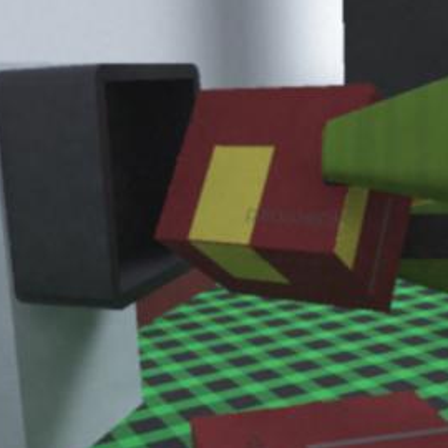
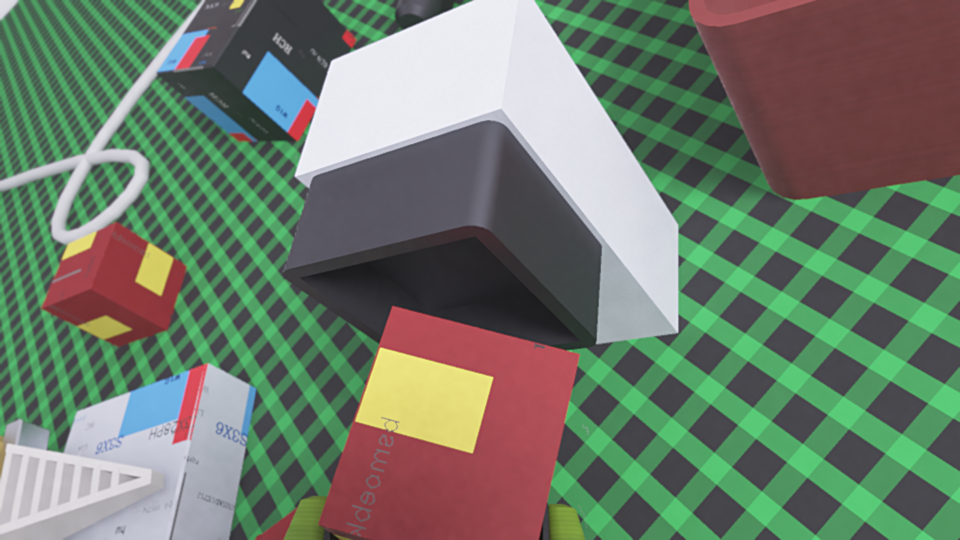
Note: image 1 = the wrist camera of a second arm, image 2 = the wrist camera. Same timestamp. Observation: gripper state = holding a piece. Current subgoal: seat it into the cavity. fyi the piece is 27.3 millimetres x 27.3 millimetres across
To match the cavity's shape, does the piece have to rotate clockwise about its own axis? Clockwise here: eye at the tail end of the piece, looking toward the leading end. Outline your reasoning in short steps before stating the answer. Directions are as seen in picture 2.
Across its leading end, its midline runs from (400, 338) to (568, 382)
Matched to the cavity, that would run from (417, 357) to (559, 363)
So it's rolled about 34° clockwise
So: no
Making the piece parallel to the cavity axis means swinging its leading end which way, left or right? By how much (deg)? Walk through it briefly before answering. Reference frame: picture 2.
Leading end at (483, 360)
20 mm back along its center line: (448, 486)
If it were straight, that would be at (465, 486)
The difference has a component of 16.9 px left
At about 6.89 px/mm, that's 16.9 / 6.89 = 2.5 mm
Its tail end leans asin(2.5 / 20) = 7° that way, so its leading end points right
So: 7° left
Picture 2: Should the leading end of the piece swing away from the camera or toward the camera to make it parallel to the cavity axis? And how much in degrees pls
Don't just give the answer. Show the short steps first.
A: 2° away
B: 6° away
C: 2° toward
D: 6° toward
If it were straight, the piece would be seen about 66° from end-on
It's seen about 72° from end-on
Its tail end leans 72 - 66 = 6° away from the camera, so its leading end points toward the camera
So: B
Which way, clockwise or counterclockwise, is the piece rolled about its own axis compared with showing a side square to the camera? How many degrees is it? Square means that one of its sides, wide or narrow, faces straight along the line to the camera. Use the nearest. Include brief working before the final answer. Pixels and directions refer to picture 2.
Across its leading end, its midline runs from (400, 338) to (568, 382)
Square to the camera, that would run from (400, 336) to (567, 383)
So it's rolled about 4° counterclockwise
So: 4° counterclockwise
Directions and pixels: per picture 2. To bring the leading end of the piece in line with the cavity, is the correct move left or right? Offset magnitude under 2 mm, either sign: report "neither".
left
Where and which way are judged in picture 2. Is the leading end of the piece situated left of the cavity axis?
no
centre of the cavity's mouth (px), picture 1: (160, 176)
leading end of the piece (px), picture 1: (215, 196)
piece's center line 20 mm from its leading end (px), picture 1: (318, 201)
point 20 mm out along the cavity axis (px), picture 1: (269, 176)
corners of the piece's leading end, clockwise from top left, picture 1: (199, 89), (265, 163), (230, 293), (154, 237)
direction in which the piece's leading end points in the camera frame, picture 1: [-0.85, -0.07, 0.52]
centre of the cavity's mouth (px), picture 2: (443, 310)
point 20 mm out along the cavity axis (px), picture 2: (422, 428)
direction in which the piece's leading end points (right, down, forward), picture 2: [0.26, -0.87, 0.41]
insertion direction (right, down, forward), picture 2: [0.13, -0.85, 0.51]
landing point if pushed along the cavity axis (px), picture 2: (489, 317)
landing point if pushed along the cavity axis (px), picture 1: (177, 196)
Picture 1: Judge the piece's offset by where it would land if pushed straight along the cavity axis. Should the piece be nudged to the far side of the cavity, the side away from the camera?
No
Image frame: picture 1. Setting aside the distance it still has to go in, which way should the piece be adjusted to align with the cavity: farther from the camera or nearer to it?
Nearer
